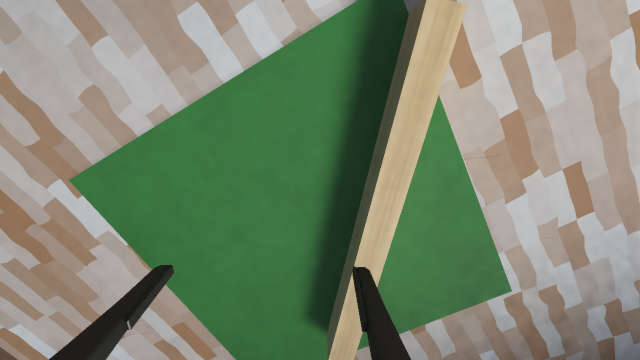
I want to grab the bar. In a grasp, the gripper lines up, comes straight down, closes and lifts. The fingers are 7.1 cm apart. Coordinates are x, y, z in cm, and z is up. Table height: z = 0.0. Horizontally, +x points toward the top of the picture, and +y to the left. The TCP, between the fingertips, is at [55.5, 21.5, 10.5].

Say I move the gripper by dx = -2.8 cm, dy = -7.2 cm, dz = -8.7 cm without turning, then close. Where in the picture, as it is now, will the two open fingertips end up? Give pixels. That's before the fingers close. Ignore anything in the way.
[339, 222] and [435, 223]

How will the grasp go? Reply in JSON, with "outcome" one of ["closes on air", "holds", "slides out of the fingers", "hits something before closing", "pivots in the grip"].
{"outcome": "holds"}

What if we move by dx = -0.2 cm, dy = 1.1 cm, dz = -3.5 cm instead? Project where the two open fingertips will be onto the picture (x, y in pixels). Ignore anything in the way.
[188, 227] and [323, 228]

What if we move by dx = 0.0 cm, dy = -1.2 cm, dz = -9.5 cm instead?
[256, 182] and [353, 183]
